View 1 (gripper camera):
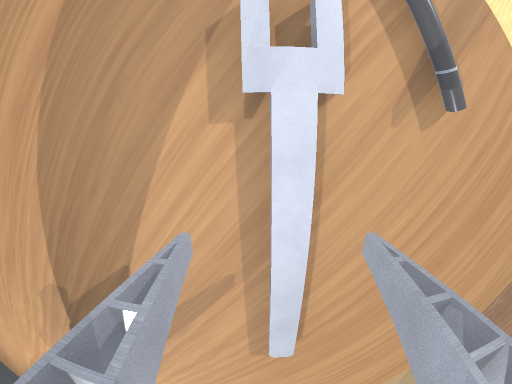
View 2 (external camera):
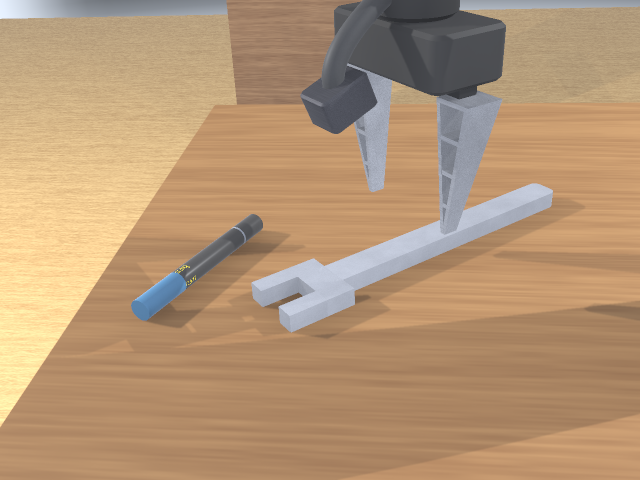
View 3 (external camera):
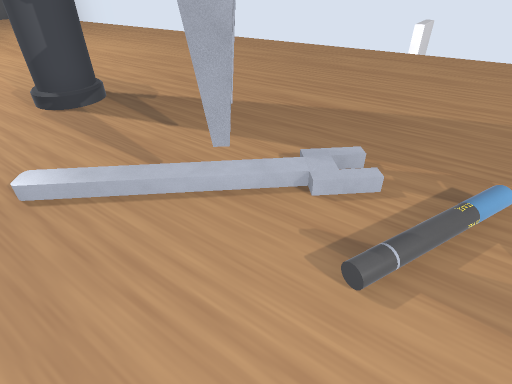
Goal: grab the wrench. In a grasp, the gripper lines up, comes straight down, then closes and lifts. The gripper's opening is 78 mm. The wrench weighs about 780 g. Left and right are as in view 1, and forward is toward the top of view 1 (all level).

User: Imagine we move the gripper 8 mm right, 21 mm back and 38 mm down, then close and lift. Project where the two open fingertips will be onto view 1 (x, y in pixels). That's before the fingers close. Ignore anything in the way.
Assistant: (223, 236) and (347, 235)

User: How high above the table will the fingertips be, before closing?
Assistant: 10 mm

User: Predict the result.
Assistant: It's held firmly, and lifts cleanly.

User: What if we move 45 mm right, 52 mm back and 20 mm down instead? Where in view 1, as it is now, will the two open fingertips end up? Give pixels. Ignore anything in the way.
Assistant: (282, 294) and (393, 285)

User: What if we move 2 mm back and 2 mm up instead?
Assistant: (191, 250) and (364, 249)

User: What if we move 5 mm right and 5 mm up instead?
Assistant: (199, 250) and (377, 248)

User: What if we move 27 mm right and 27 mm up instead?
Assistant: (250, 289) and (439, 273)
